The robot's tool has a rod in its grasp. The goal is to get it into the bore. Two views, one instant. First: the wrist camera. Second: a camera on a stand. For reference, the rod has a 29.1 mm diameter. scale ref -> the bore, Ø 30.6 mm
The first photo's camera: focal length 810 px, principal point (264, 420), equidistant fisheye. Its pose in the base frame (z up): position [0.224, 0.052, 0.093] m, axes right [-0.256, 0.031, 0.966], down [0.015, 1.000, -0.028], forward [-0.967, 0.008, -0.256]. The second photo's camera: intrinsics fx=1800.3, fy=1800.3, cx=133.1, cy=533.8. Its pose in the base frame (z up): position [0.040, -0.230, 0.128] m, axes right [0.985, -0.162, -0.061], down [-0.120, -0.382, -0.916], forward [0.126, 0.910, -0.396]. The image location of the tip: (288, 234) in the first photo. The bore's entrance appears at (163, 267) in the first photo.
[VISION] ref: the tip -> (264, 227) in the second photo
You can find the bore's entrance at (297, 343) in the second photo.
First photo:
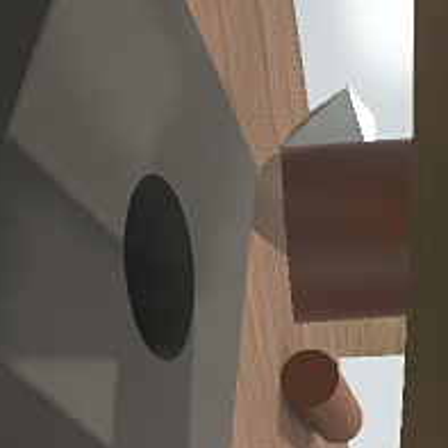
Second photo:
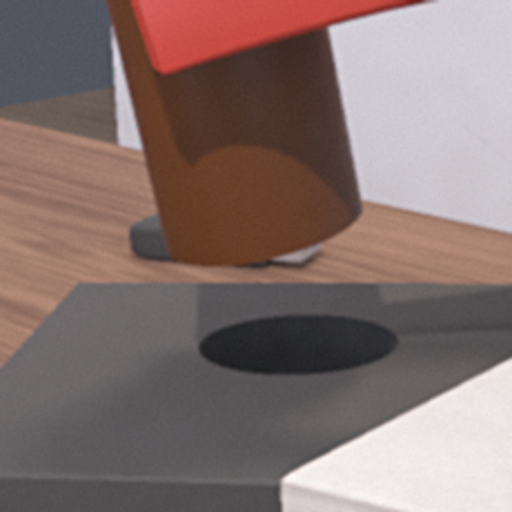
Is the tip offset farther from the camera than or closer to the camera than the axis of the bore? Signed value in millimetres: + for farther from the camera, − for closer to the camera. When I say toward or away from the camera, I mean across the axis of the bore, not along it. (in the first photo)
6.6
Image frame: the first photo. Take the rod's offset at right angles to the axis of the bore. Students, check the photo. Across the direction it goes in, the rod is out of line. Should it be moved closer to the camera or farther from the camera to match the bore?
Closer
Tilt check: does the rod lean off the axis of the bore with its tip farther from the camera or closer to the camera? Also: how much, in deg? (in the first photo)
11 deg closer
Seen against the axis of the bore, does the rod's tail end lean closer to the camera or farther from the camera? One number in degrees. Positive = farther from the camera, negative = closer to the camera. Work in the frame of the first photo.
11
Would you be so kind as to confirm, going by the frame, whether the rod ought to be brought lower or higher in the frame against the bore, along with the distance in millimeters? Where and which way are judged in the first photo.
Lower, 3.4 mm
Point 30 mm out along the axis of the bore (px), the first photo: (346, 252)
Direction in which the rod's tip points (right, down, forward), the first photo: [-1.00, 0.06, 0.07]
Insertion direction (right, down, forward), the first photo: [-0.97, 0.03, 0.26]
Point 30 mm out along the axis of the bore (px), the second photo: (292, 147)
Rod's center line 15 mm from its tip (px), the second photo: (242, 128)
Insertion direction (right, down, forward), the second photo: [0.06, 0.92, 0.40]
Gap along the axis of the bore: 19.7 mm
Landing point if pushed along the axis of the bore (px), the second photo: (268, 356)
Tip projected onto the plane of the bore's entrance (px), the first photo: (175, 245)
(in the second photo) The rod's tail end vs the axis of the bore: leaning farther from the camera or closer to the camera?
Closer
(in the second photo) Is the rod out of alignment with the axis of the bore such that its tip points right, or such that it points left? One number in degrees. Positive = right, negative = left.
10
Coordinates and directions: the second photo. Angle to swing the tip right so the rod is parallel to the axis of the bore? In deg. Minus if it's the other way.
-10
